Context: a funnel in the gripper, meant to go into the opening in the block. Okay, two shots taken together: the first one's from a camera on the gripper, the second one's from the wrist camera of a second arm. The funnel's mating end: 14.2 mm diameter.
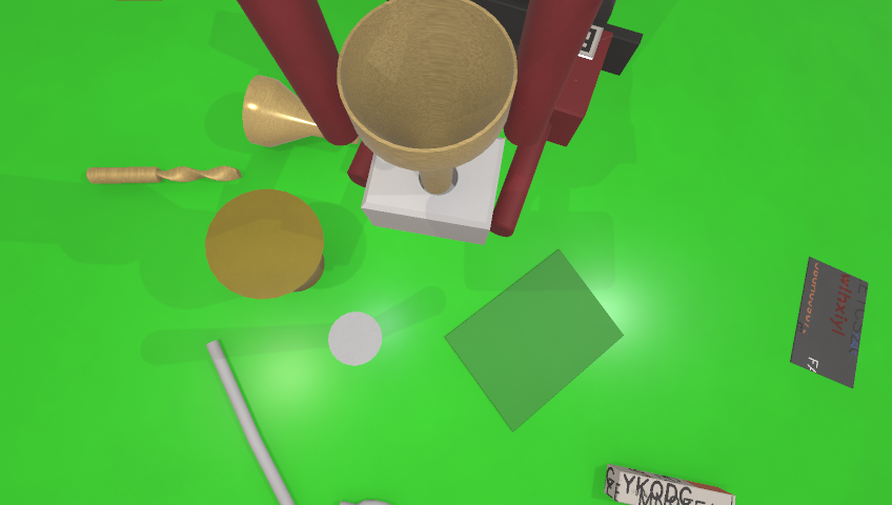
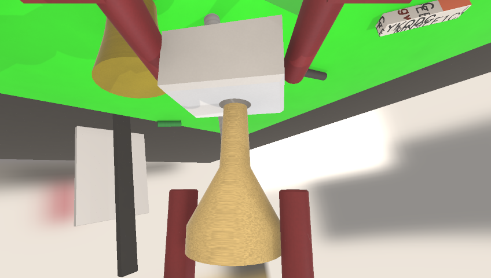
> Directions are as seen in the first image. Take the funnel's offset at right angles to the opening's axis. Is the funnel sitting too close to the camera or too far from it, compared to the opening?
Too close
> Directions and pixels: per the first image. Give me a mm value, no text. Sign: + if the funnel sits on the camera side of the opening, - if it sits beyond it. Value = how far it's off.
1.6
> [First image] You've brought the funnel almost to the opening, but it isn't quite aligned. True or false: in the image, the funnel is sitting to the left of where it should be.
True
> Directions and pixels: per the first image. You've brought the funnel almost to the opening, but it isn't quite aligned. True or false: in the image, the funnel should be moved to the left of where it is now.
False
